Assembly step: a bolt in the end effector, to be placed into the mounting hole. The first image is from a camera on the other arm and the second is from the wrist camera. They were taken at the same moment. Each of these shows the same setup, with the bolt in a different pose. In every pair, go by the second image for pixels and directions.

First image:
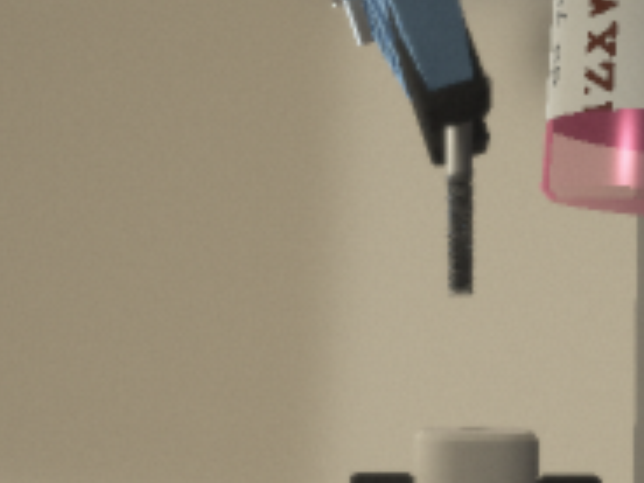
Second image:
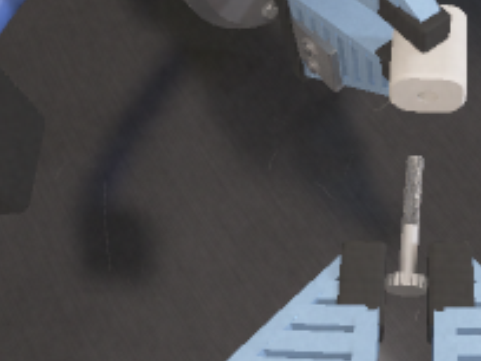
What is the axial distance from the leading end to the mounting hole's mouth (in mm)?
14.7

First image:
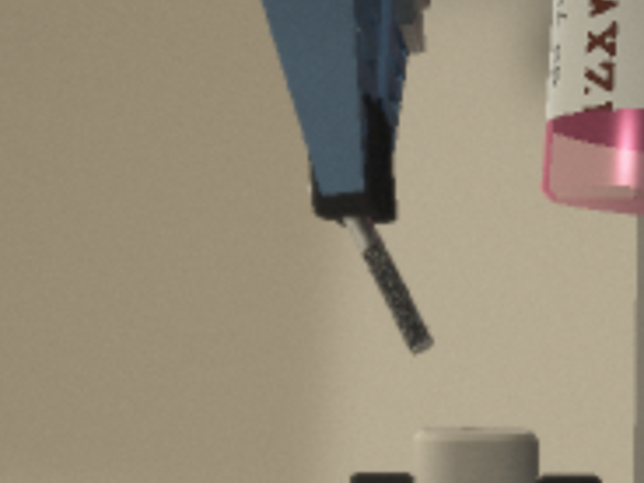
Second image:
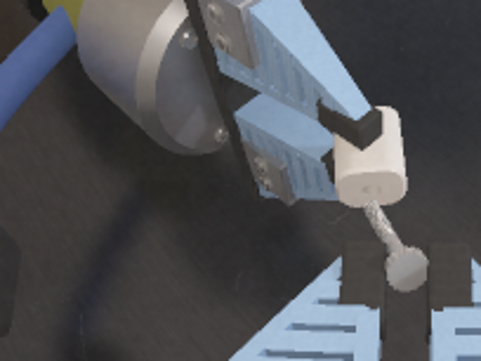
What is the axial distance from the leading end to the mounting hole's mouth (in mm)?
8.9

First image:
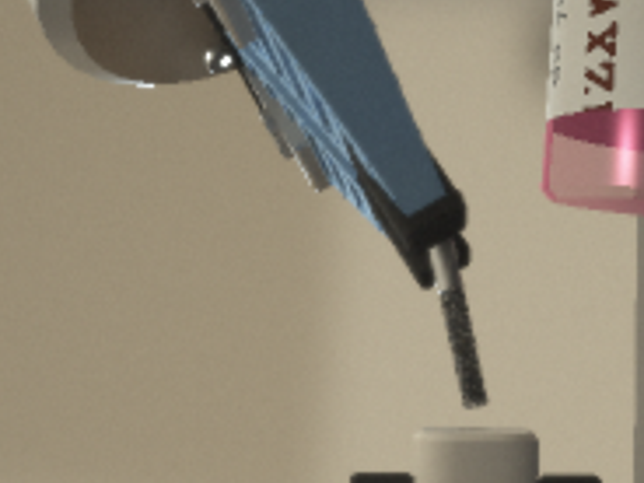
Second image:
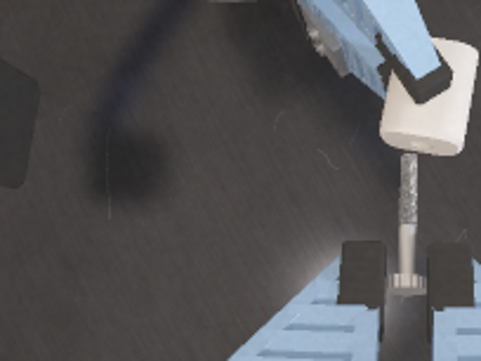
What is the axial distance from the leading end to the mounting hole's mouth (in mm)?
2.6
